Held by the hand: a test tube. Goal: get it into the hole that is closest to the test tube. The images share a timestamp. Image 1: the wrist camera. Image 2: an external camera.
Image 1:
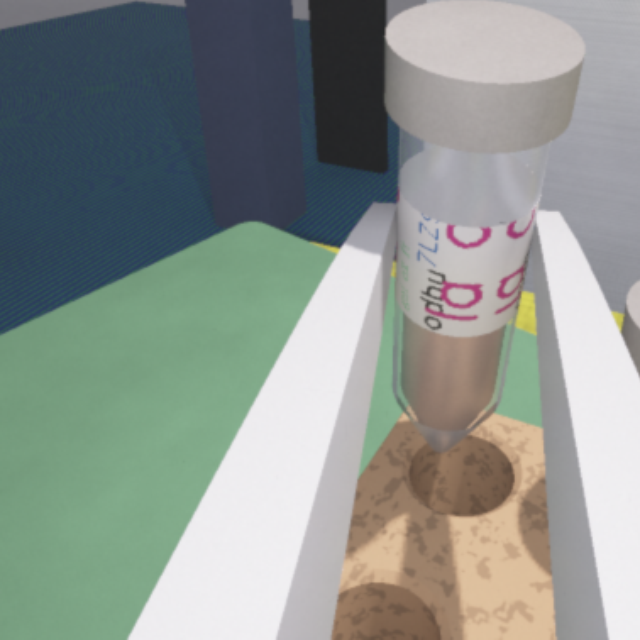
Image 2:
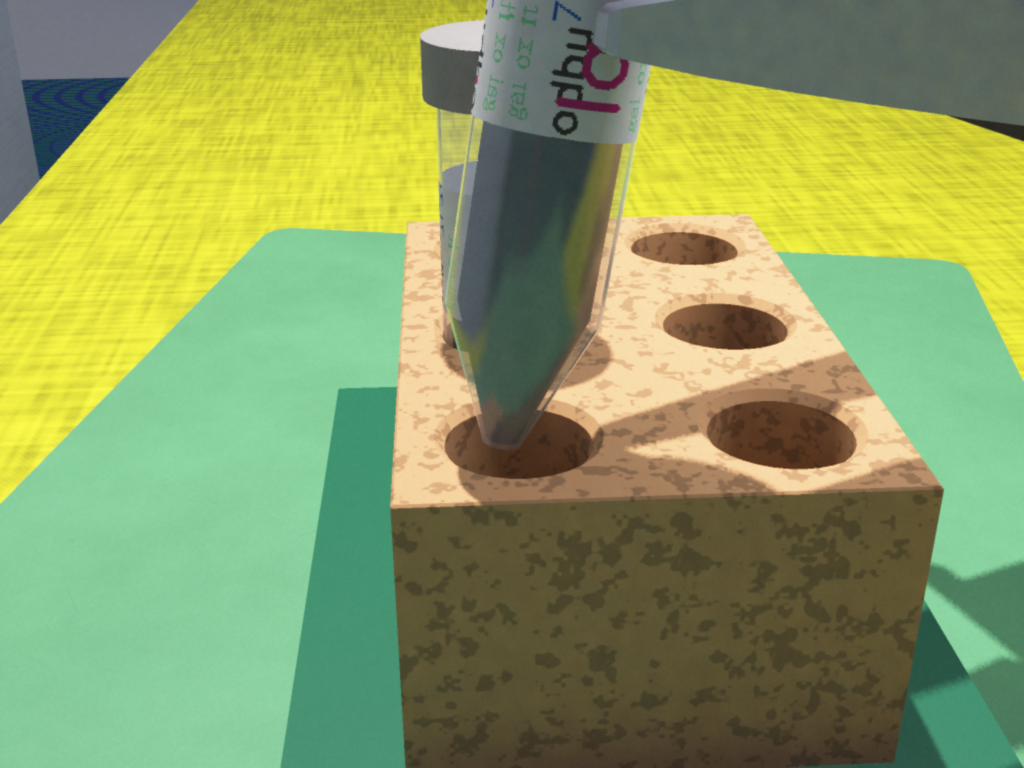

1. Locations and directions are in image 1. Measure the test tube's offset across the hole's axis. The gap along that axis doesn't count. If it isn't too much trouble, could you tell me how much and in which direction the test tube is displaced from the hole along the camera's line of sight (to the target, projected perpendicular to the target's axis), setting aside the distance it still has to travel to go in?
6 mm away from the camera

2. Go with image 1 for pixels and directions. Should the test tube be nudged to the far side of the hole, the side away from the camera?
No

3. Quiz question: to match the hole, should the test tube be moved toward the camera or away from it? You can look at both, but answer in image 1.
Toward it

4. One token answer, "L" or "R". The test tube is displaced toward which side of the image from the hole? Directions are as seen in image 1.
L

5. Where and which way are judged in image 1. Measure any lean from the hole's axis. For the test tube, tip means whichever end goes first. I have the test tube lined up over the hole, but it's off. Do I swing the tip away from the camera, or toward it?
Toward the camera.

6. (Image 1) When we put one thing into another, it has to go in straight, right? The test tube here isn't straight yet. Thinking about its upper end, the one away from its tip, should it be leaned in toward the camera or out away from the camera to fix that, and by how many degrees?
Out away from the camera, 11 degrees.

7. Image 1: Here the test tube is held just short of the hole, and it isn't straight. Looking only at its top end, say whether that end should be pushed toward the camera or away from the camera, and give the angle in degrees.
Away from the camera, 11°

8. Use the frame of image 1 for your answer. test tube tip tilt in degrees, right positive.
-3

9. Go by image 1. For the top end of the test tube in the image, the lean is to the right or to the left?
right
